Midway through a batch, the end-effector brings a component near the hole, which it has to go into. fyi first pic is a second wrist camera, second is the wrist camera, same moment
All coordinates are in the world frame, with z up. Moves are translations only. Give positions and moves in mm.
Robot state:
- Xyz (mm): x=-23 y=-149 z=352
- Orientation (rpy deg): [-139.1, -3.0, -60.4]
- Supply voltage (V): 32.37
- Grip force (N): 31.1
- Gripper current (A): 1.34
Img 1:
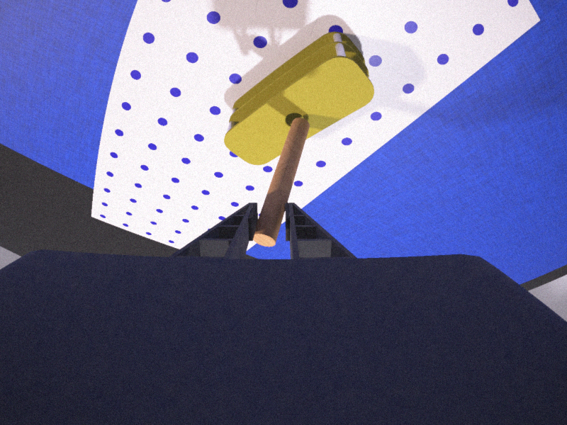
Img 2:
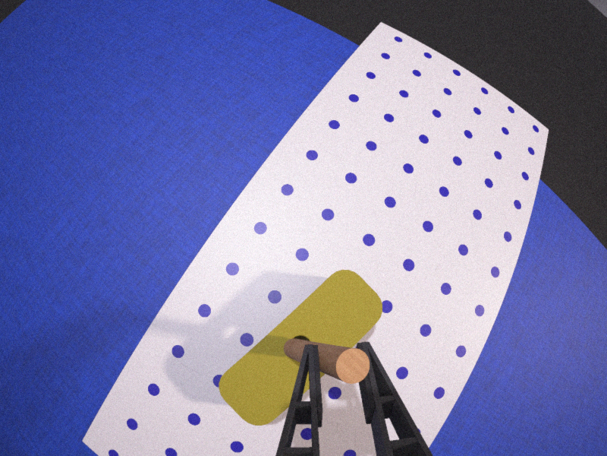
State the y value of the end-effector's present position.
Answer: -149

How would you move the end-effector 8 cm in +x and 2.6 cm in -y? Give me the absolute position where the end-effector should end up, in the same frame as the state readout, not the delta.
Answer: x=57 y=-175 z=352
